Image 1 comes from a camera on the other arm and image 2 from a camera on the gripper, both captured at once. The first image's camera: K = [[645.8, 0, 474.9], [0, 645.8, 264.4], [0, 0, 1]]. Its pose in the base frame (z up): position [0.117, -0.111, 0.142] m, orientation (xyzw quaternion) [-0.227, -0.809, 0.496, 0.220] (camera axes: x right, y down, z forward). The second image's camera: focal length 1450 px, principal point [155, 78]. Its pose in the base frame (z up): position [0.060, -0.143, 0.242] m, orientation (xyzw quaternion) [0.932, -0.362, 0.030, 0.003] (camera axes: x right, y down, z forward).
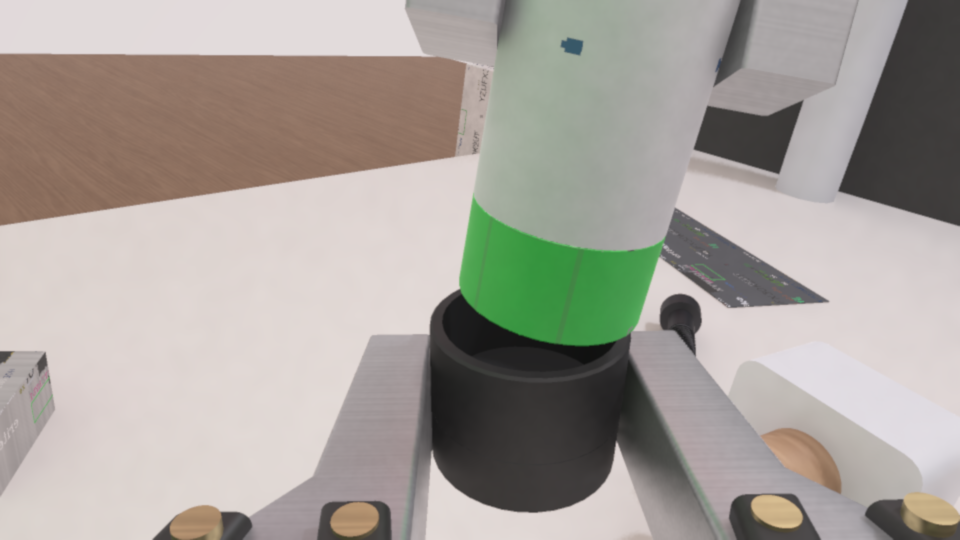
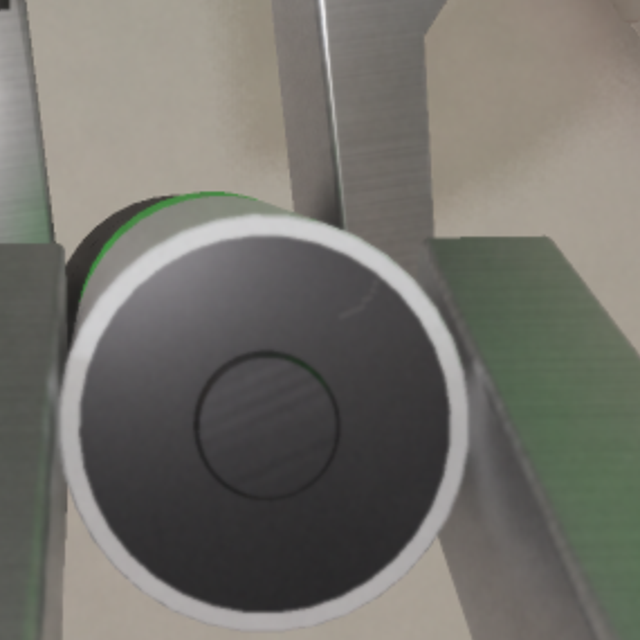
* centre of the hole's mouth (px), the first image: [529, 320]
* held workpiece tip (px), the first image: [548, 295]
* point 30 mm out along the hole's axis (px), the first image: [541, 124]
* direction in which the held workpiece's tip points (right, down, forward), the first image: [-0.16, 0.88, 0.44]
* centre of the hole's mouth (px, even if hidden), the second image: [222, 351]
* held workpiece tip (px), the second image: [211, 325]
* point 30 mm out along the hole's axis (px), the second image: [301, 400]
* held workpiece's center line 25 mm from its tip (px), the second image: [232, 364]
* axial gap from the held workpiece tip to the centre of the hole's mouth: 6.3 mm
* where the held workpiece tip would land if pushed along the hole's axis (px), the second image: [198, 318]
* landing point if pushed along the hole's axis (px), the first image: [545, 333]
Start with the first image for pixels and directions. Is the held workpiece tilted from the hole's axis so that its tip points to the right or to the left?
left
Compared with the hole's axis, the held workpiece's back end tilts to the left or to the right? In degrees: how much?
8° right
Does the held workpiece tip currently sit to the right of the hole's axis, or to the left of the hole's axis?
right
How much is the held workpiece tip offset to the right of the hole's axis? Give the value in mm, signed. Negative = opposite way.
+2.5
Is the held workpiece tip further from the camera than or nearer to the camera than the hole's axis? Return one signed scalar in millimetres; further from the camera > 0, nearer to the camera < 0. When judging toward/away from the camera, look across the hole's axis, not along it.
-3.3
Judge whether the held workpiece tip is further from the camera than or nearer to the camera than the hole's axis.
nearer
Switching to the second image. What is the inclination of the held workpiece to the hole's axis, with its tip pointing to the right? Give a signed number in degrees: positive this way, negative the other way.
+8
